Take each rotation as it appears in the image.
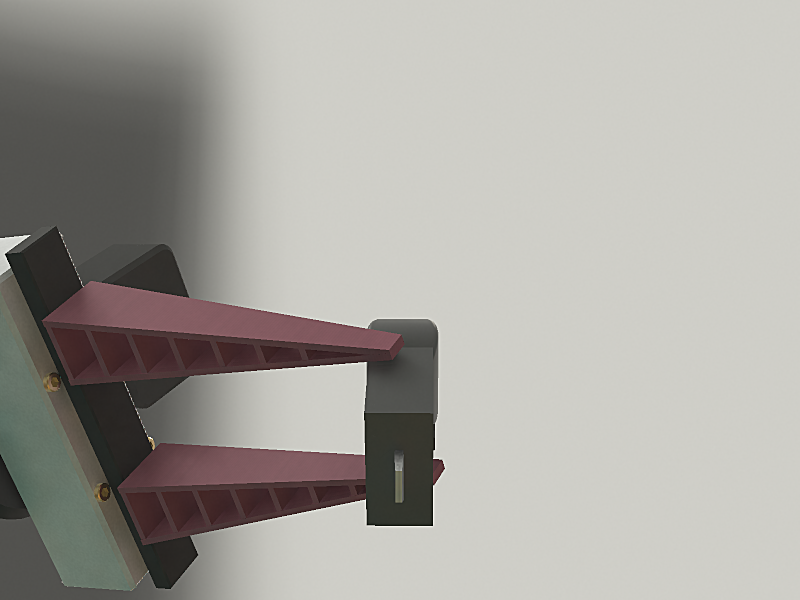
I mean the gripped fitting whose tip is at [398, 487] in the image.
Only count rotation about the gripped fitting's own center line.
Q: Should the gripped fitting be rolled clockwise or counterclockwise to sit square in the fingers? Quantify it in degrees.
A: Counterclockwise, 16.0°

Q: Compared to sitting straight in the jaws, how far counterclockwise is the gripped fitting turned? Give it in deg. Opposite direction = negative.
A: -16.0
